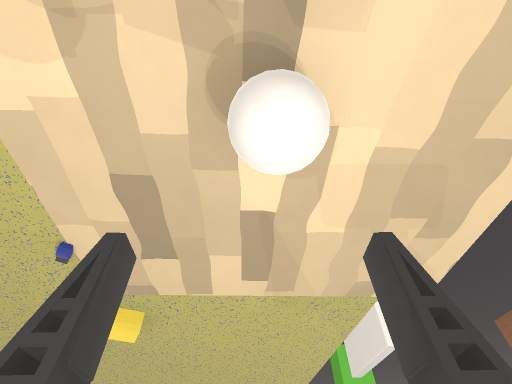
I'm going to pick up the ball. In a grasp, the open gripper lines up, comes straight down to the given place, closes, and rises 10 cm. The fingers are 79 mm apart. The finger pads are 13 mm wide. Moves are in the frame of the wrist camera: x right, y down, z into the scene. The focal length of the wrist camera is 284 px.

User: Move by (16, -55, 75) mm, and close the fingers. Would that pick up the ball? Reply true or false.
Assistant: true

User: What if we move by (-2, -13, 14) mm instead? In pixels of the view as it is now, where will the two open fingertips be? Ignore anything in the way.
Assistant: (141, 203) and (346, 204)

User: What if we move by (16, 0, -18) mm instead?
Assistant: (162, 257) and (450, 256)
